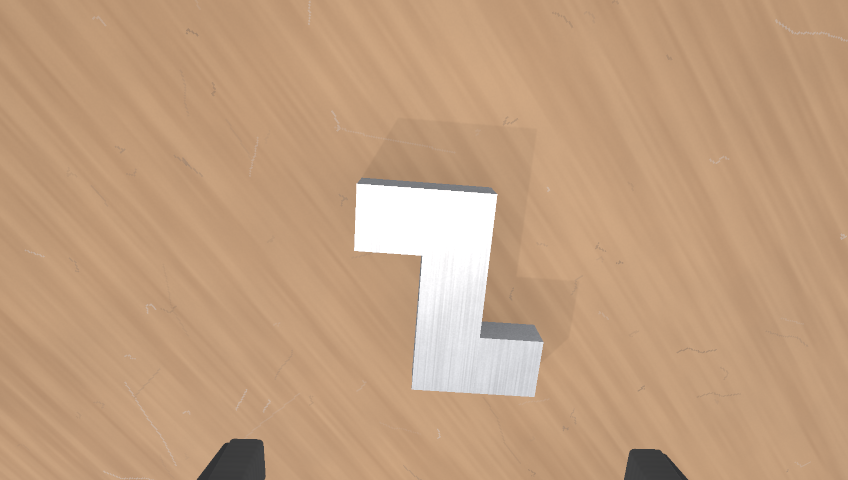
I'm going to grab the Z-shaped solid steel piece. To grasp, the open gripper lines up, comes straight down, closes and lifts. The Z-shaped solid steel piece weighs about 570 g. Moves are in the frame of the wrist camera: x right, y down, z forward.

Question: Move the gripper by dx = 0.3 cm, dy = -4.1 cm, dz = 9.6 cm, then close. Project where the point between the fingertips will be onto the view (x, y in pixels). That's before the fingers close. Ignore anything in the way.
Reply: (443, 272)

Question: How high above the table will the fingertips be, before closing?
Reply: 0.3 cm

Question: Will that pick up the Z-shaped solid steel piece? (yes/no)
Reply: yes
